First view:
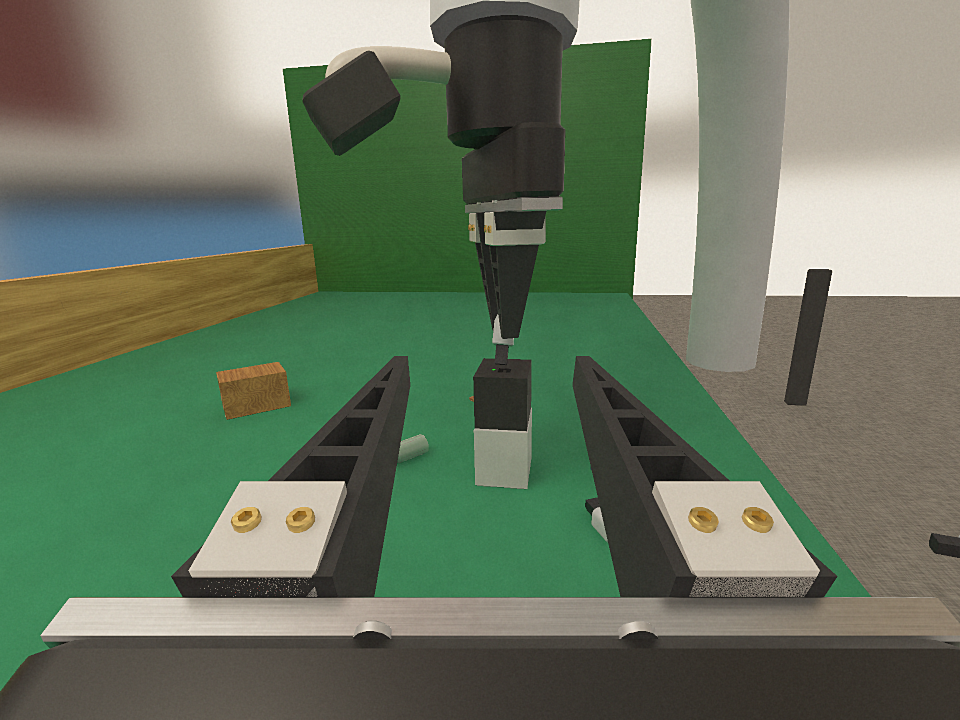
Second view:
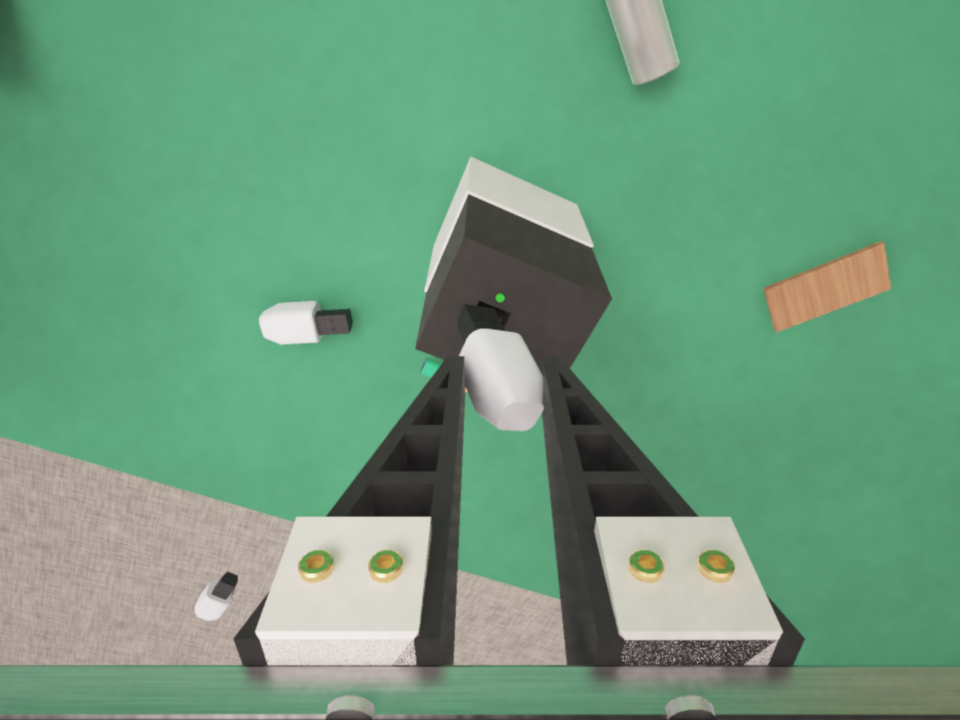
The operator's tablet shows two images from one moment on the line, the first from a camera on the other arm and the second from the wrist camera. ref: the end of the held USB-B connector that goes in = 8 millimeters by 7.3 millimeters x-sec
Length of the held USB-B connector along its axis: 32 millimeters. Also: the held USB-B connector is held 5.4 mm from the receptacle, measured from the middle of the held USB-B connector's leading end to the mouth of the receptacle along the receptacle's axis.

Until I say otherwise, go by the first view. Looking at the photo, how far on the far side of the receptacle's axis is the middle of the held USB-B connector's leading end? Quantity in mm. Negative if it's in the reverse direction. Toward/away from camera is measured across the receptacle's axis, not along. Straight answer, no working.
-4
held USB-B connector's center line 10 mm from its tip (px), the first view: [502, 348]
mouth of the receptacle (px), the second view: [488, 320]
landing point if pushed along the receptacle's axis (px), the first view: [500, 372]
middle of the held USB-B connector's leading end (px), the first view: [500, 364]
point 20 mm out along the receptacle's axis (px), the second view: [489, 362]
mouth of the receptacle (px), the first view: [504, 370]
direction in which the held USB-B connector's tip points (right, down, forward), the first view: [-0.10, 0.99, -0.06]
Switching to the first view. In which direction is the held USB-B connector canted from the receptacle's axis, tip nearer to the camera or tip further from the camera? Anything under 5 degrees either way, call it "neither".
nearer
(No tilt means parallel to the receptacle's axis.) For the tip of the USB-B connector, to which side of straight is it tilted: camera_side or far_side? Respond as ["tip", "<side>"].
["tip", "camera_side"]
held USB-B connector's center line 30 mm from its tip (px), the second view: [516, 407]
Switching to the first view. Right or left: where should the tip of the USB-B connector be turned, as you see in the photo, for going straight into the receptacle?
right
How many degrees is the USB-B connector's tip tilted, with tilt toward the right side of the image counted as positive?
-6°
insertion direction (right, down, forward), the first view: [0.02, 0.96, 0.29]
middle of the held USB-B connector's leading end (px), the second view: [473, 317]
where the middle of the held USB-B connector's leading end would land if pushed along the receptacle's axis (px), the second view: [473, 307]
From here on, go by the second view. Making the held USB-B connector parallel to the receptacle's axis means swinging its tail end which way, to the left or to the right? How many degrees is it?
left, 18 degrees
